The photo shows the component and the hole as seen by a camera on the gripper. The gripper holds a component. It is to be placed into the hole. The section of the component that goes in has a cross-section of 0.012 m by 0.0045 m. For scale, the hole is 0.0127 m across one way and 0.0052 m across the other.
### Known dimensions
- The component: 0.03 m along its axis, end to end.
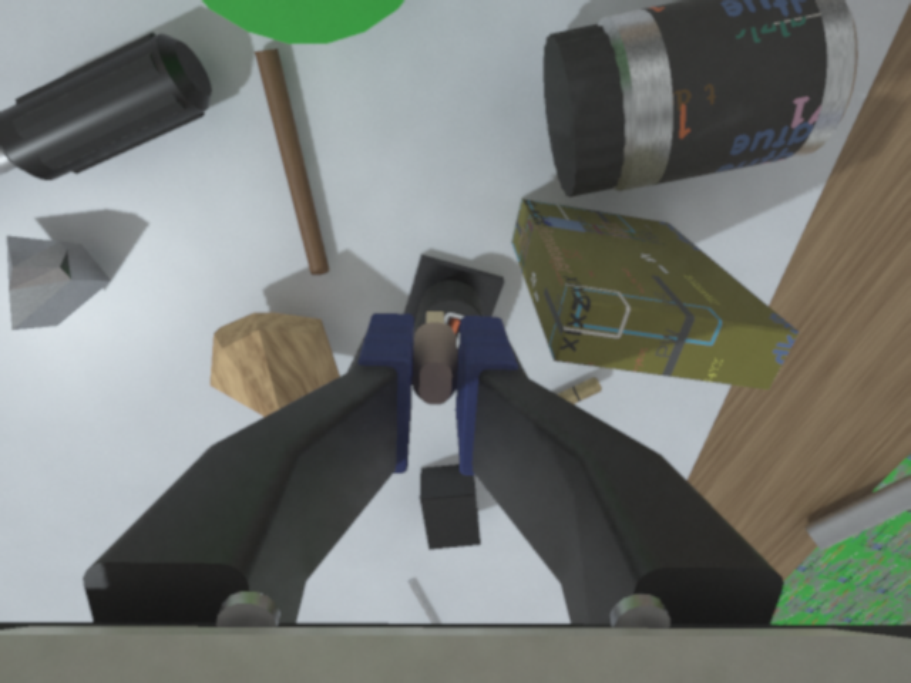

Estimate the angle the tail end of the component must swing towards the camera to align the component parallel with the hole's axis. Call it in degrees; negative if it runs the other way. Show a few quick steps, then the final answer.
Tip at (434, 332)
20 mm back along its center line: (435, 364)
If it were straight, that would be at (434, 373)
The difference has a component of 8.5 px closer to the camera
At about 3.67 px/mm, that's 8.5 / 3.67 = 2.3 mm
Its tail end leans asin(2.3 / 20) = 7° that way, so its tip points farther from the camera
Answer: -7

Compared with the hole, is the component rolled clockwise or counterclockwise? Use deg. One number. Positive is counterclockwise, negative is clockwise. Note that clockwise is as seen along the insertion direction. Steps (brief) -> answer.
Across its tip, its midline runs from (425, 332) to (443, 333)
Matched to the hole, that would run from (426, 330) to (442, 335)
So it's rolled about 14° counterclockwise
Answer: 14

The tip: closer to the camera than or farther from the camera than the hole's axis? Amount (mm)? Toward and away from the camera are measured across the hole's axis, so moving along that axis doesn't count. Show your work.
Tip at (434, 332), hole at (450, 333)
Gap along the axis ≈ 32.5 mm
Pushed straight in, it lands at (434, 283)
Its miss has a component of 50.6 px closer to the camera
Scale that way ≈ 2.8 px/mm
Offset = 50.6 / 2.8 = 18.1 mm
Answer: 18.1 mm closer
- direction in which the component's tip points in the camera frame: [-0.04, -0.38, 0.92]
